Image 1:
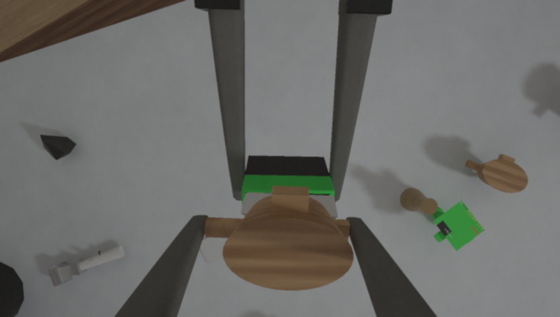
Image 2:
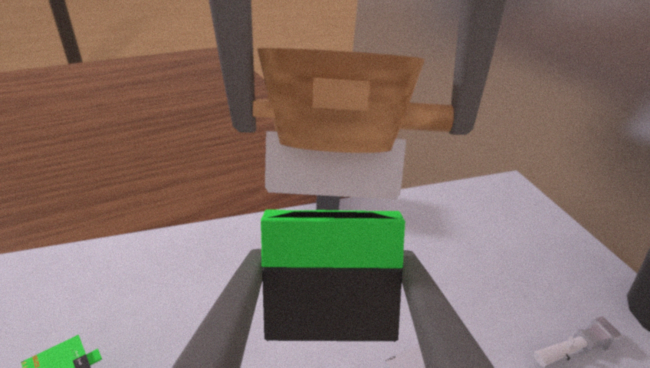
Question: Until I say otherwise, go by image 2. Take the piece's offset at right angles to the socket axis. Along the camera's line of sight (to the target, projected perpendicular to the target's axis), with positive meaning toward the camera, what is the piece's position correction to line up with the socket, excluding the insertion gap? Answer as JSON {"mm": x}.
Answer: {"mm": -4.1}

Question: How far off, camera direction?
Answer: 4.1 mm too close to the camera.

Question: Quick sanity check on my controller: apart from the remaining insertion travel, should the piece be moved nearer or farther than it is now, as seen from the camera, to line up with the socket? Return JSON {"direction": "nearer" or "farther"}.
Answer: {"direction": "farther"}

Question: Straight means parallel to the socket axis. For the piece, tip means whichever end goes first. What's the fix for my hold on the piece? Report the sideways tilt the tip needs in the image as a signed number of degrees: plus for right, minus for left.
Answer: 2.7°

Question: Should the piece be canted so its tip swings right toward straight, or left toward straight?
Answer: Right

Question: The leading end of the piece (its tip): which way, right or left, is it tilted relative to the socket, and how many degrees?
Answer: Left, 2.7°
